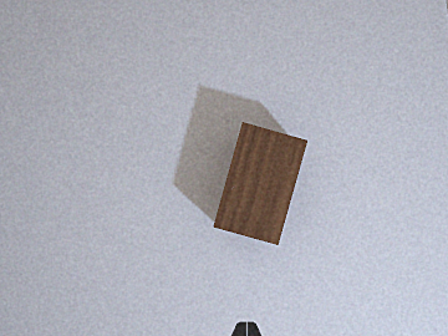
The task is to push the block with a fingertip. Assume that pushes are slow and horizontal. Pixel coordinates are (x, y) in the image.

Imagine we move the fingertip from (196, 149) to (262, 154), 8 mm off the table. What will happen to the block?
It slides, and turns clockwise by about 30° (seen from above).
